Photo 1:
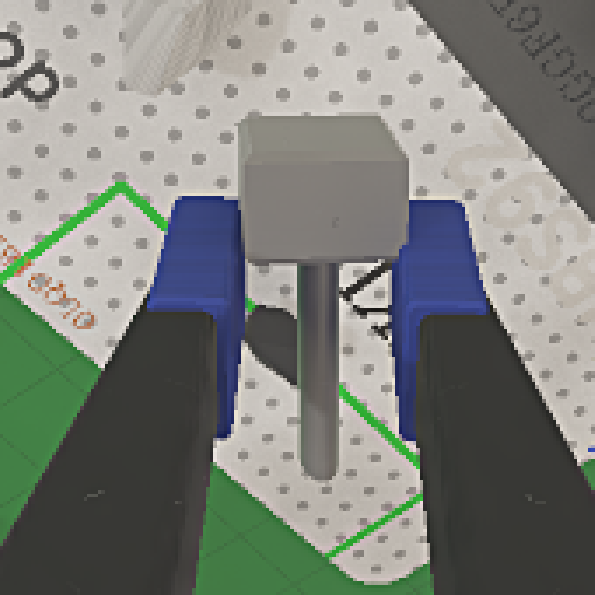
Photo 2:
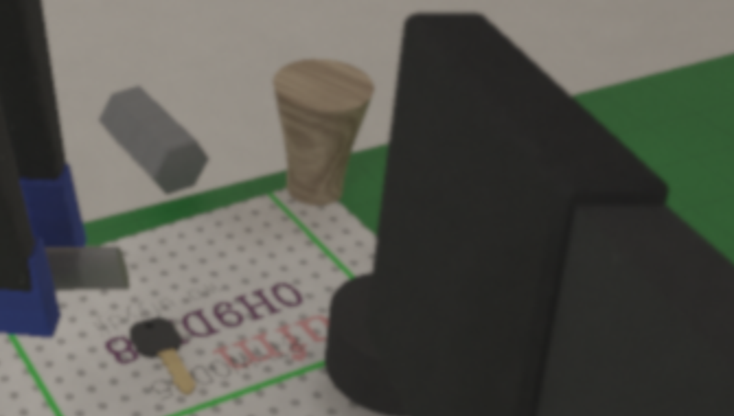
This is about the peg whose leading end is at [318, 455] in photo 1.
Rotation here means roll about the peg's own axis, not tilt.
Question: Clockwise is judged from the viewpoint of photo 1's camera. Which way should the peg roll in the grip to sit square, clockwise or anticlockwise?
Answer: clockwise

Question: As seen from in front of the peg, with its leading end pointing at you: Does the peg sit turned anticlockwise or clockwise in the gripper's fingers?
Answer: clockwise

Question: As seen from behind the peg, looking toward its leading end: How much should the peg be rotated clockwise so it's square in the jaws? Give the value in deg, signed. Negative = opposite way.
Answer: +6

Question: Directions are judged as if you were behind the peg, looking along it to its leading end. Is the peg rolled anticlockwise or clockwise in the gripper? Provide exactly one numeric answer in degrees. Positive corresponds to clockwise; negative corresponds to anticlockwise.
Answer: -6
